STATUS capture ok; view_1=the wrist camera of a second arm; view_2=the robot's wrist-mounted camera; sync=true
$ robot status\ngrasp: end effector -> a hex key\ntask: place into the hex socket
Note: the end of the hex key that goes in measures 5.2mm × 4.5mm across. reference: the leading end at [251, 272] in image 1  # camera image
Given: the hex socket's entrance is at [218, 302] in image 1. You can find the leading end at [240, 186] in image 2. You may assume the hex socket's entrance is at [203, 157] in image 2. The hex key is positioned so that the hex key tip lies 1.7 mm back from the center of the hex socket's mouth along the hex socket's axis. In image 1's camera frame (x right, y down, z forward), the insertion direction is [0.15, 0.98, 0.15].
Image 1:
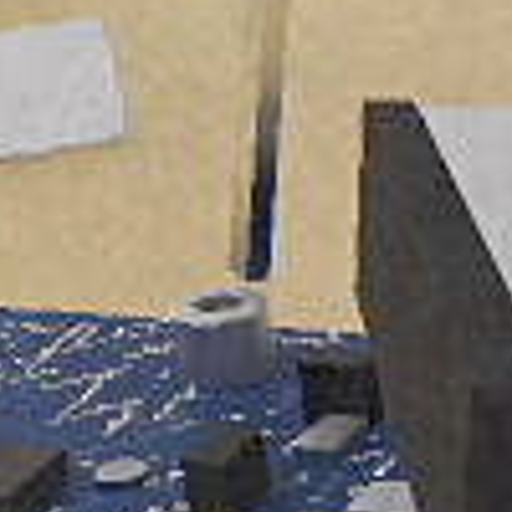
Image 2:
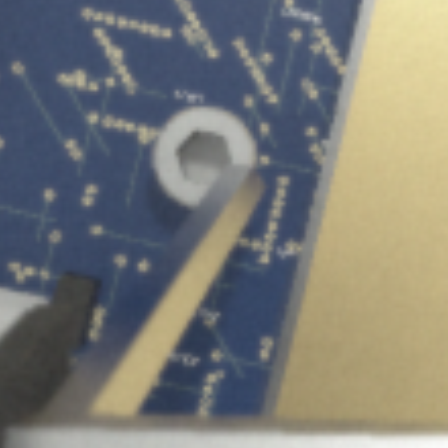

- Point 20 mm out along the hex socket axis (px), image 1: [190, 119]
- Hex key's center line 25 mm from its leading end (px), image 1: [266, 55]
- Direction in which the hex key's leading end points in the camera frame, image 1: [-0.04, 0.95, 0.30]
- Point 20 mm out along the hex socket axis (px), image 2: [188, 149]
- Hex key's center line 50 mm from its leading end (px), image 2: [142, 335]
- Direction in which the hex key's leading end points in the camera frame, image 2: [0.01, -0.17, 0.98]
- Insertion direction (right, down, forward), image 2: [-0.08, 0.05, 1.00]
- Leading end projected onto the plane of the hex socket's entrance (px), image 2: [241, 186]
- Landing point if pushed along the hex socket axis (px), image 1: [253, 287]
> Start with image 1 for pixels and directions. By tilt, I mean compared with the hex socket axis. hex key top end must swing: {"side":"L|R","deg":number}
{"side":"L","deg":11}
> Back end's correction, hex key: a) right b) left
b
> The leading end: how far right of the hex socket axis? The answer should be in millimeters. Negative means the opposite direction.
+3.9
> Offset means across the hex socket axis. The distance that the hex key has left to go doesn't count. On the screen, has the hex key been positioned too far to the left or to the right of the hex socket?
It has been positioned too far to the right.
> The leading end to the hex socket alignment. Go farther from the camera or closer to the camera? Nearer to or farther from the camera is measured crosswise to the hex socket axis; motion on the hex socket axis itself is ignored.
Closer
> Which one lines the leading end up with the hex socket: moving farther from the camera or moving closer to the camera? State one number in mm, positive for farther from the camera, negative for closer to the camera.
-2.7
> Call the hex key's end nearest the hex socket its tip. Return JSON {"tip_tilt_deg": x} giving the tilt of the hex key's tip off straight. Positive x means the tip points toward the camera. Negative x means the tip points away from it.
{"tip_tilt_deg": -9}
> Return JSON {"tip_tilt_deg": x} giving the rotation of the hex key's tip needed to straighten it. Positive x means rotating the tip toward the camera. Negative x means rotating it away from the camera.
{"tip_tilt_deg": 9}
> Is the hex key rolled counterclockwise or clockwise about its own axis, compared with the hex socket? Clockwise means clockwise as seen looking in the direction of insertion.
Counterclockwise
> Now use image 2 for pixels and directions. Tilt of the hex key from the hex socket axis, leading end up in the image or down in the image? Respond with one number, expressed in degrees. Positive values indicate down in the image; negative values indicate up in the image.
-13
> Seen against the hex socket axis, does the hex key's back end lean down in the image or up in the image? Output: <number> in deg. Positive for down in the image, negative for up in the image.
+13
